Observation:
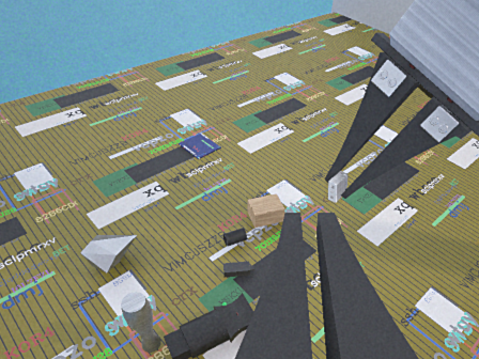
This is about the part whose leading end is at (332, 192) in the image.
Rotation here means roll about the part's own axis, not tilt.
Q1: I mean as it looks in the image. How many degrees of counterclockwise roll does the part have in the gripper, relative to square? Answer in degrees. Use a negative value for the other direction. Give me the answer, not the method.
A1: +27
